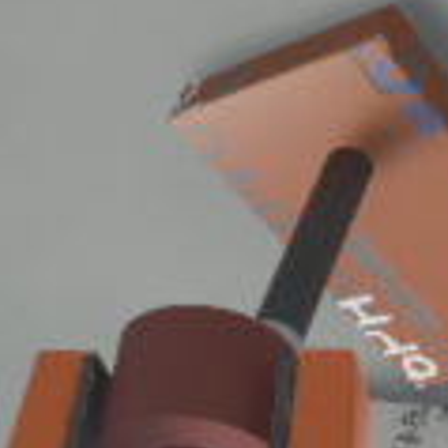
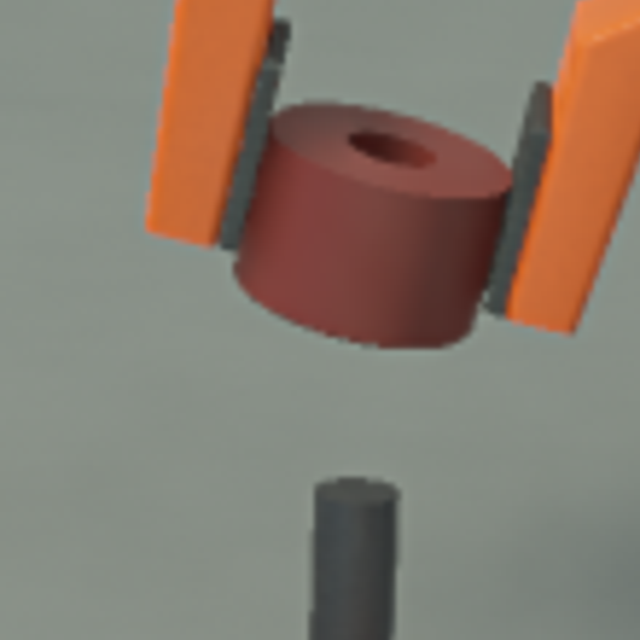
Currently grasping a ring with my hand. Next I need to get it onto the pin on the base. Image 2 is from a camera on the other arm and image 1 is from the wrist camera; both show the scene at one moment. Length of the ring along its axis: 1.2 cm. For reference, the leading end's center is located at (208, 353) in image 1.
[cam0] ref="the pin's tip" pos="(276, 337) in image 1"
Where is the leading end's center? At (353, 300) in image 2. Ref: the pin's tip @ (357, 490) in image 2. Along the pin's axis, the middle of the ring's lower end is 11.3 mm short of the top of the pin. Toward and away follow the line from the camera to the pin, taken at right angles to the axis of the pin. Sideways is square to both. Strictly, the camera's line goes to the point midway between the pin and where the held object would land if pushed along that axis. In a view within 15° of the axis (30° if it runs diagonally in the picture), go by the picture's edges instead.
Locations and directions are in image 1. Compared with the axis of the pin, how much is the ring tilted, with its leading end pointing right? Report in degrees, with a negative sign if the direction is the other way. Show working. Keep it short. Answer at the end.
Leading end at (208, 353)
10 mm back along its center line: (194, 440)
If it were straight, that would be at (173, 434)
The difference has a component of 21.5 px right
At about 10.05 px/mm, that's 21.5 / 10.05 = 2.1 mm
Its tail end leans asin(2.1 / 10) = 12° that way, so its leading end points left
So: -12

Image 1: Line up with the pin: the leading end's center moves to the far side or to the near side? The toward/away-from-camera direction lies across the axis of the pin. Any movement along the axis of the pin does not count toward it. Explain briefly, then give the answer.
Image 1: leading end at (208, 353), pin at (276, 337)
Image 2: leading end at (353, 300), pin at (357, 490)
Let g be the gap along the axis, d the offset away from image 1's camera, and s the offset to the right in image 1
s ≈ -6.0 mm
In image 1 it looks 4.2 mm out along the axis: 0.85 g + 0.53 d + 0.01 s = 4.2
In image 2 it looks 14.3 mm out along the axis: 0.95 g - 0.27 d - 0.13 s = 14.3
Solving: g = 11.3 mm, d = -10.2 mm
So: Far side

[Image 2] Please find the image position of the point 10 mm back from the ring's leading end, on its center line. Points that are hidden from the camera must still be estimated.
(384, 178)

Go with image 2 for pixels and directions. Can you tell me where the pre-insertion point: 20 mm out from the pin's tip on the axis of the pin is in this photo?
(367, 227)

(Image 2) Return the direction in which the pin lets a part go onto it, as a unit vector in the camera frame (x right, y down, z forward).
[-0.03, 0.97, 0.23]

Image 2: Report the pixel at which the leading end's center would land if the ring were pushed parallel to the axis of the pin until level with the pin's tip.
(347, 443)

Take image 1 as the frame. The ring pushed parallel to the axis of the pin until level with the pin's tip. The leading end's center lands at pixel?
(246, 270)

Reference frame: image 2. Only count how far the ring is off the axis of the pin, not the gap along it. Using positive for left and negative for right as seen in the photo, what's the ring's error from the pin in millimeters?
+0.9 mm
